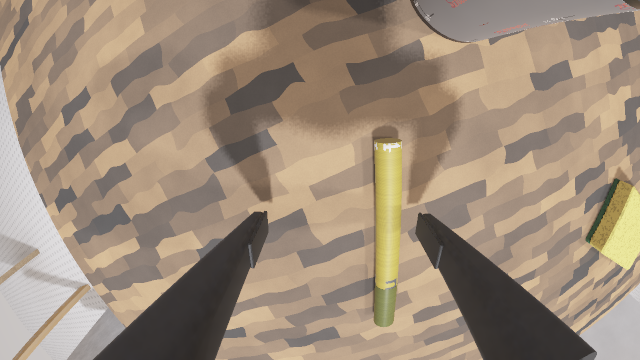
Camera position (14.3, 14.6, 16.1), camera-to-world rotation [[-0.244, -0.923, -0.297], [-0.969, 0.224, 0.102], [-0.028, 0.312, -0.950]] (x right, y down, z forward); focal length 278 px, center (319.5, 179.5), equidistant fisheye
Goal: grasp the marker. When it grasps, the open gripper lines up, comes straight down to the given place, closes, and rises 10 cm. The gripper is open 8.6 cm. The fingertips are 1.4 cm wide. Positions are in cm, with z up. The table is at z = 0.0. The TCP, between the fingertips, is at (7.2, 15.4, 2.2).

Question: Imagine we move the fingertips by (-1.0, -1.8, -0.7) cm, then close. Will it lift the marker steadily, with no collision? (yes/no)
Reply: no

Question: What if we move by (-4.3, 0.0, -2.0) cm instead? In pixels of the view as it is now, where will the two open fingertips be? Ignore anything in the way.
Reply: (293, 262) and (413, 262)
